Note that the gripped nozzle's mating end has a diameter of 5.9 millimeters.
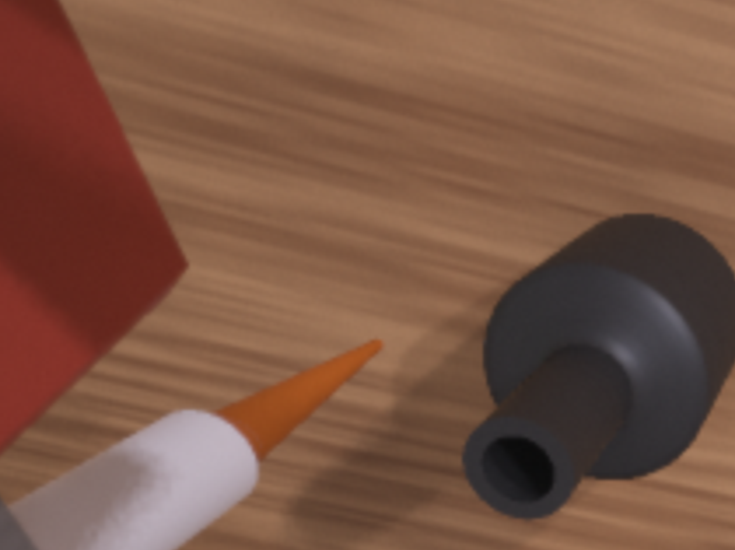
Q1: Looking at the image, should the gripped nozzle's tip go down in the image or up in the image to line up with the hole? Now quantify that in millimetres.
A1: Down, 22.8 mm
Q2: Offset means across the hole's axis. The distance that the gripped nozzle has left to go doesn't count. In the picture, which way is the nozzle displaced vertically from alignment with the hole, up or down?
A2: Up
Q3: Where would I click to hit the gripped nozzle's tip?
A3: (378, 344)
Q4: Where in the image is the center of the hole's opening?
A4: (518, 469)
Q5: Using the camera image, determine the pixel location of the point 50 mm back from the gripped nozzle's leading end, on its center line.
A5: (83, 538)
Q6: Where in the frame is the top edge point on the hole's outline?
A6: (511, 435)
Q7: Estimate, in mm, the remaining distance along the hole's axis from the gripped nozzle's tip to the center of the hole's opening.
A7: 18.8 mm
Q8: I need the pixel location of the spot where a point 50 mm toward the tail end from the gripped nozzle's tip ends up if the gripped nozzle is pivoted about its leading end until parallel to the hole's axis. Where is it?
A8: (83, 538)
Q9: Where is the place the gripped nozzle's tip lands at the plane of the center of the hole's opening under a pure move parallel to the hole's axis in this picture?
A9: (442, 301)
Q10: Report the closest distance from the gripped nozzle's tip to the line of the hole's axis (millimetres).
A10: 23.3 mm
